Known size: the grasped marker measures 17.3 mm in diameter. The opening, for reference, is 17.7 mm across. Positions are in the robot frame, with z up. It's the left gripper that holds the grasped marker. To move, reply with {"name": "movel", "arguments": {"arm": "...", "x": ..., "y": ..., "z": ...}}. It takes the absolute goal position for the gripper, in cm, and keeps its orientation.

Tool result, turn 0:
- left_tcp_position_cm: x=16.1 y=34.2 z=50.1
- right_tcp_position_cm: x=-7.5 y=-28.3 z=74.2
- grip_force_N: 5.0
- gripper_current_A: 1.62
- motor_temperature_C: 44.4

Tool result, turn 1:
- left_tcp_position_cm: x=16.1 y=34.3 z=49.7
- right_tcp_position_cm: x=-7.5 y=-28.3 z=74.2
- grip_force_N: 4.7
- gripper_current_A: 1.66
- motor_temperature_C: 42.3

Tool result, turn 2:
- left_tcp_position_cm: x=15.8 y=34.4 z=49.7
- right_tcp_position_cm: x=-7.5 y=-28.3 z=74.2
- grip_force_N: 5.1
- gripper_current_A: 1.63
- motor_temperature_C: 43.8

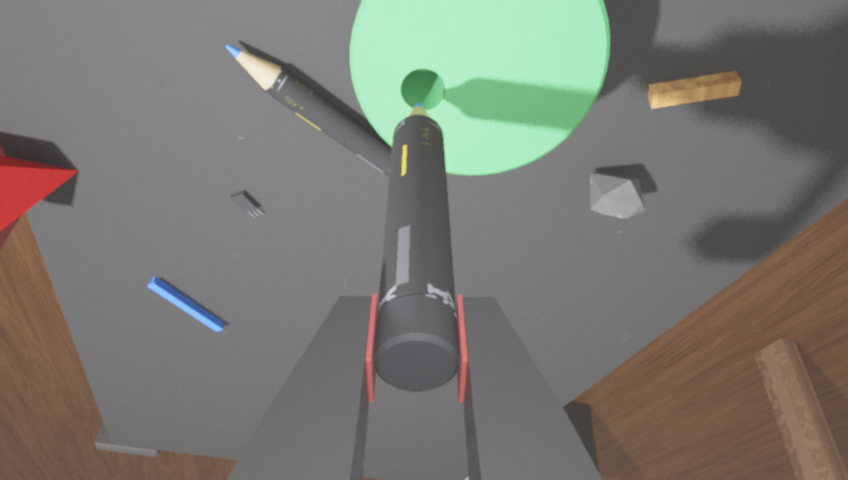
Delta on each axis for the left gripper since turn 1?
x=-0.3 y=0.1 z=0.0

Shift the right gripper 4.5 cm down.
{"name": "movel", "arguments": {"arm": "right", "x": -7.5, "y": -28.3, "z": 69.7}}

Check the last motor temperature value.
43.8 C
